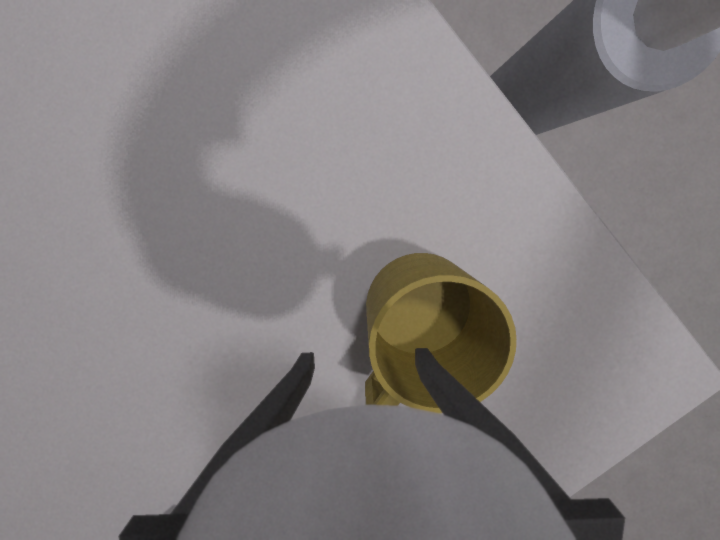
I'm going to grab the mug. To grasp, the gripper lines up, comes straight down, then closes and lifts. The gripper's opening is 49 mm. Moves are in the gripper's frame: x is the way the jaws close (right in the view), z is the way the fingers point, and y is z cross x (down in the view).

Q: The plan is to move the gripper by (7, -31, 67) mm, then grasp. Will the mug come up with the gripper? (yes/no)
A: no

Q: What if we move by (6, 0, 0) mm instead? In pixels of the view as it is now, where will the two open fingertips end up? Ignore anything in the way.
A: (327, 360) and (427, 356)

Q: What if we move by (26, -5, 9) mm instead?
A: (366, 341) and (462, 337)

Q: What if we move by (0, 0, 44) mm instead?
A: (323, 328) and (404, 325)

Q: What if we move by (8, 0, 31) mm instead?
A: (334, 335) and (419, 332)

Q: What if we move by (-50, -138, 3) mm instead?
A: (174, 55) and (290, 51)

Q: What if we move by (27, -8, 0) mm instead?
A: (369, 343) and (471, 340)

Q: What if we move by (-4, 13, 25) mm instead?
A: (314, 363) and (401, 360)
